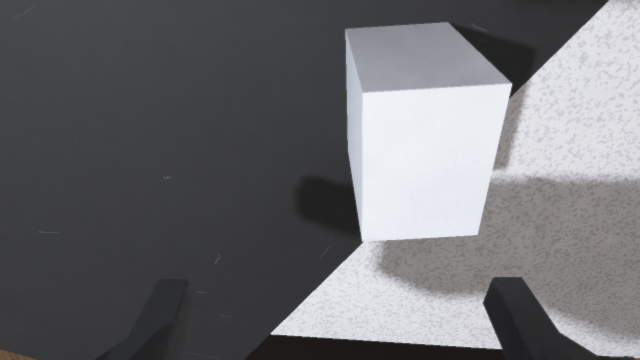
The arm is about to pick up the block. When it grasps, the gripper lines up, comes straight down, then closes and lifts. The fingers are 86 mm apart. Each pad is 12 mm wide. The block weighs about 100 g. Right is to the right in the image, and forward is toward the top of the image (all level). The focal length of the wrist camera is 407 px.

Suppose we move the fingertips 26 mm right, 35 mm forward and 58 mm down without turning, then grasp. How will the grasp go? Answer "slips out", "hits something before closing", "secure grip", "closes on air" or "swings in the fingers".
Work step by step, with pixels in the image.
Open fingertips: [285, 96] and [523, 98]
Their height above the table: 19 mm
Way in: clear.
The fingers overlap it by 39 mm from their tips.
Width at the pads: 37 mm
Once gripped, the pads press on it head-on.
Weight: about 100 g
Center of mass: [407, 125], 6 mm horizontally from the middle of where it's gripped
The pads can hold that.
Answer: secure grip
